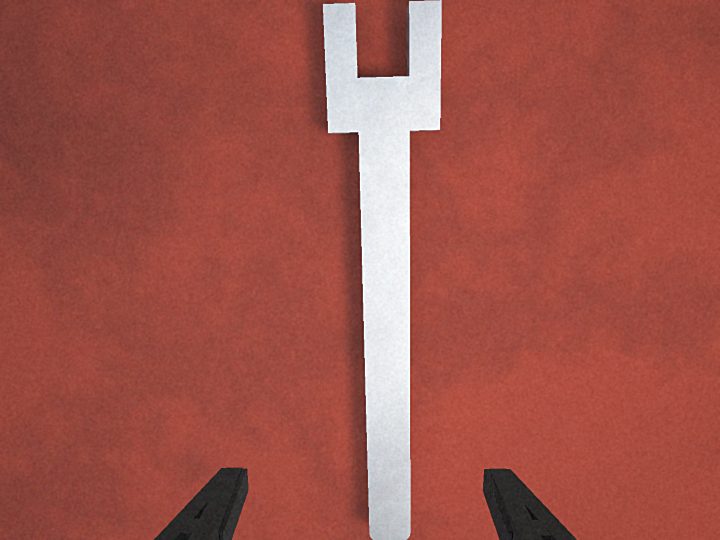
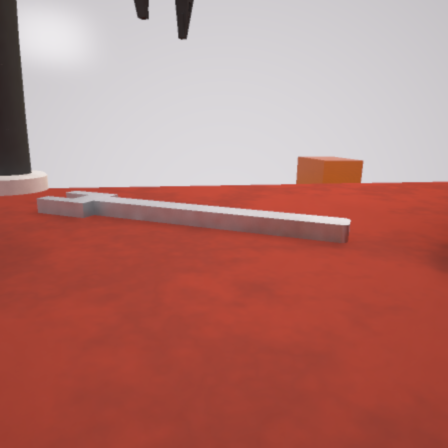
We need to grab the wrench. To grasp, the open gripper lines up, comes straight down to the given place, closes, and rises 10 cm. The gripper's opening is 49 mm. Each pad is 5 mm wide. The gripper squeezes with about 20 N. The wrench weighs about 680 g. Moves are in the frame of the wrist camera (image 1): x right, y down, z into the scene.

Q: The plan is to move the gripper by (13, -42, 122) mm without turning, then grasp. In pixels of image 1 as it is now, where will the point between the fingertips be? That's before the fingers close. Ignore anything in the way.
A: (390, 273)

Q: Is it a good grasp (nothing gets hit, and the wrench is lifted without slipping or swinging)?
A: No

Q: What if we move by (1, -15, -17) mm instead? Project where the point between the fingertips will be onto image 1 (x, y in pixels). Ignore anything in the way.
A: (372, 435)
